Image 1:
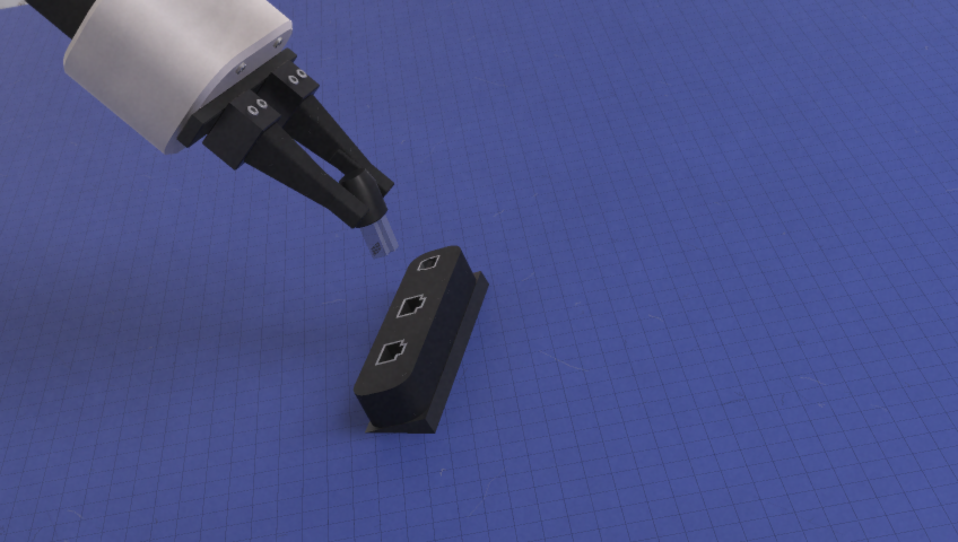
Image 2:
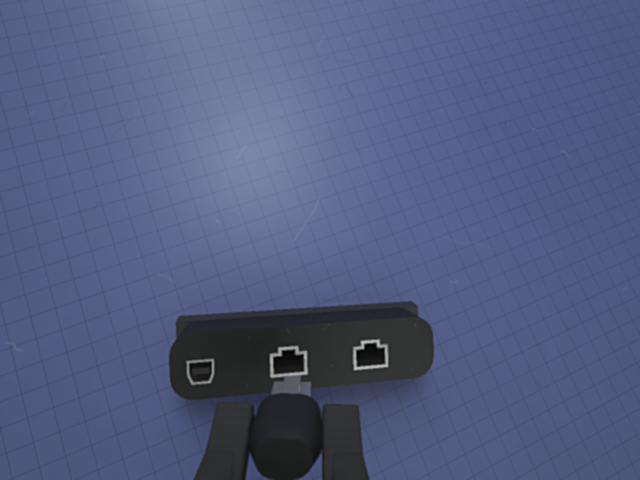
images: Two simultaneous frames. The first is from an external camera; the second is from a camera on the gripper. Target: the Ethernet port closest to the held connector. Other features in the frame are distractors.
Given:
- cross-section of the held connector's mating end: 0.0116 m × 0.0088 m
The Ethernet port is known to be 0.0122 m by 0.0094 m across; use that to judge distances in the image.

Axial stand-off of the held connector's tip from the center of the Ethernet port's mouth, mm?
27 mm
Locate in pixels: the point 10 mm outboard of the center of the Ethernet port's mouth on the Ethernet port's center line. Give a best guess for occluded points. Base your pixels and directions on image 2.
(291, 374)
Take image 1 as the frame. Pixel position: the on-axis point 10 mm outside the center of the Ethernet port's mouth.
(399, 286)
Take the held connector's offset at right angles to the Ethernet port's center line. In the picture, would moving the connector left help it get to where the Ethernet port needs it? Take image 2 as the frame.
No
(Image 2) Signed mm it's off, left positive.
1 mm
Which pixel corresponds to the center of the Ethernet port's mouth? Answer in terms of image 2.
(288, 364)
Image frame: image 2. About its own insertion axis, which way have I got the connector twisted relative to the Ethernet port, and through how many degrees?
Clockwise, through 3.0 degrees.
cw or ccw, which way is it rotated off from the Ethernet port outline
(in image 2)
cw
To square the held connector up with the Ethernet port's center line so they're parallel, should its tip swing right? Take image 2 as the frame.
No
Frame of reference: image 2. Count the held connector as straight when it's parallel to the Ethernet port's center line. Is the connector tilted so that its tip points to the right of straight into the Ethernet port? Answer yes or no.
yes
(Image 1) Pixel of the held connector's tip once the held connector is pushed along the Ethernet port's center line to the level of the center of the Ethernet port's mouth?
(412, 304)
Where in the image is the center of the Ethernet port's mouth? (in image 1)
(409, 306)
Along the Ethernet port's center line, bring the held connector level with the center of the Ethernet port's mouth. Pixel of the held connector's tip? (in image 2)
(286, 361)
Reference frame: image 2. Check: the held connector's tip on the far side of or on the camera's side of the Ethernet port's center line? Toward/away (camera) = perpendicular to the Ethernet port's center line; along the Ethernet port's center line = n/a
Camera's side
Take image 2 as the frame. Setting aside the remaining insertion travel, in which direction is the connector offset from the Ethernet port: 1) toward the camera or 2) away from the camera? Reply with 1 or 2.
1
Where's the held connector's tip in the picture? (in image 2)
(292, 391)
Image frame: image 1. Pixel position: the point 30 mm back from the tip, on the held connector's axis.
(356, 185)
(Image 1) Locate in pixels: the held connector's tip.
(385, 251)
